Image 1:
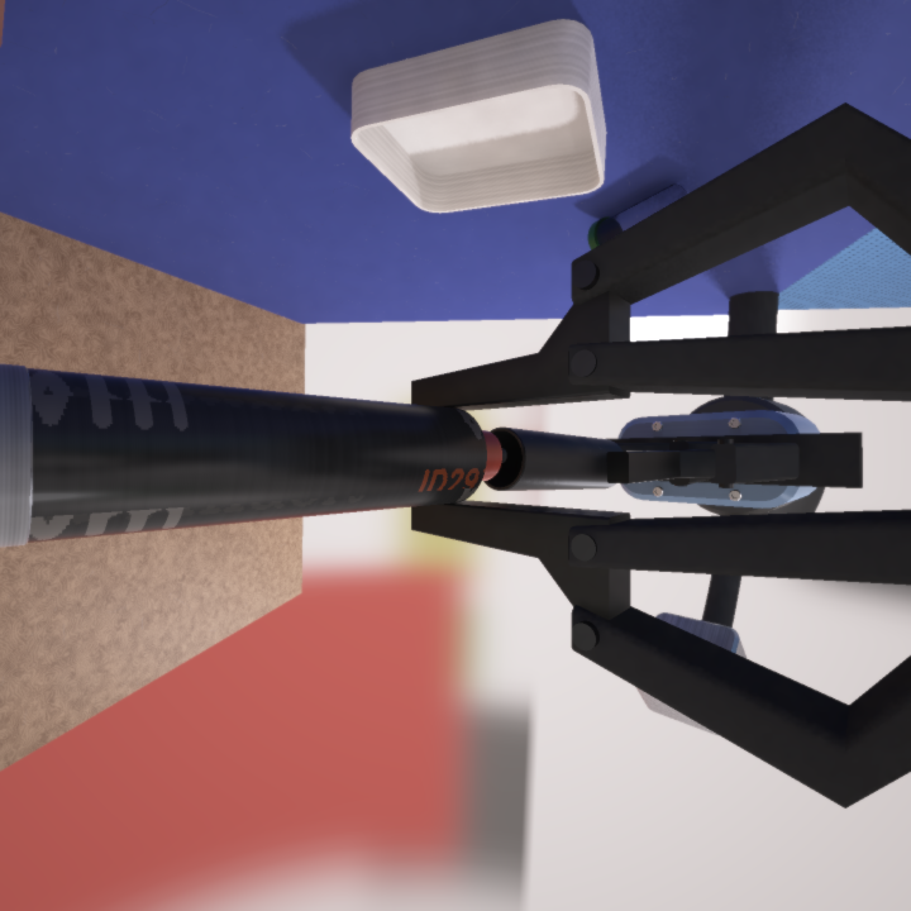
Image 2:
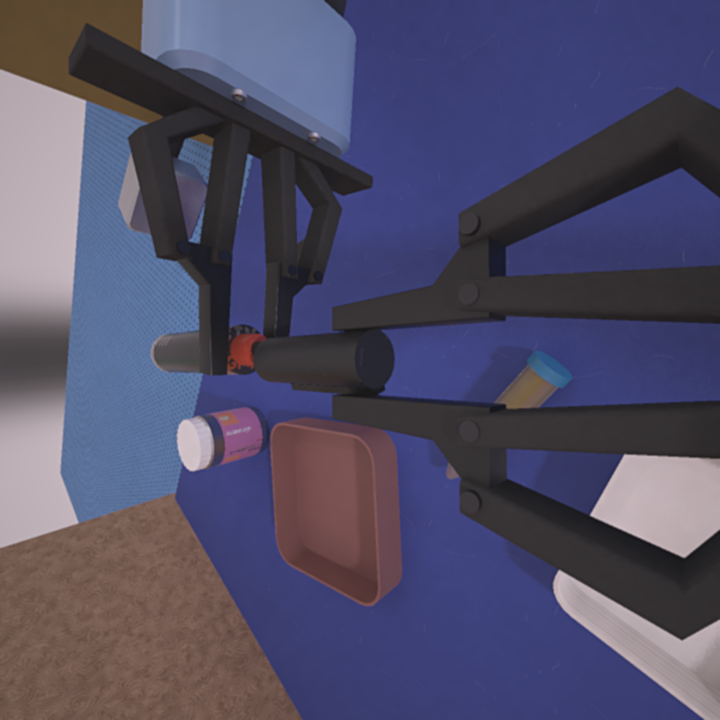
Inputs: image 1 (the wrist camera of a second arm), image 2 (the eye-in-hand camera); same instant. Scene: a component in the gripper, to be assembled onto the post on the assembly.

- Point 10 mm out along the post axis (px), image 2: [282, 347]
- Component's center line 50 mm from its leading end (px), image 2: [367, 358]
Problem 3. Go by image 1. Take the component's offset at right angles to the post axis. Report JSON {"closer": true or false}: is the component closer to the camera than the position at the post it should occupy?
{"closer": false}
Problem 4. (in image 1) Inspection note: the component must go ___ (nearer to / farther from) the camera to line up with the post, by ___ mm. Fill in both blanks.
Nearer to, 4.5 mm
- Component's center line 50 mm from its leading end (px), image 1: [597, 463]
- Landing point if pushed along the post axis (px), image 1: [487, 459]
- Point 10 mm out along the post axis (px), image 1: [525, 455]
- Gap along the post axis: 5.0 mm
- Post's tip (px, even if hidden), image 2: [267, 348]
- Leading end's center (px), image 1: [499, 459]
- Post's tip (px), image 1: [500, 455]
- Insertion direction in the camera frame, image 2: [-0.73, 0.01, 0.68]
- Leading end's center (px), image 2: [272, 360]
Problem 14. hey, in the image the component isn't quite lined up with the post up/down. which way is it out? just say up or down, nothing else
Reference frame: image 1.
down
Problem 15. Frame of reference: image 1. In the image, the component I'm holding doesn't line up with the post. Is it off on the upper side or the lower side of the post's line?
lower
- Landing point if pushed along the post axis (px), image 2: [265, 360]
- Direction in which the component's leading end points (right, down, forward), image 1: [-0.72, -0.04, -0.70]
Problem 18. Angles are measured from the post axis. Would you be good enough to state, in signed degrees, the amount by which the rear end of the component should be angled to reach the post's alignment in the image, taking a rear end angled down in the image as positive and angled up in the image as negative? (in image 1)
-2°
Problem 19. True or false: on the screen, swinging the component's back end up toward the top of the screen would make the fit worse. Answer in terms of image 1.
False
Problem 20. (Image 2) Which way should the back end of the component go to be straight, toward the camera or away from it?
Away from the camera, by 2°.
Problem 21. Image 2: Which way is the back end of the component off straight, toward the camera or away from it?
Toward the camera, by 2°.
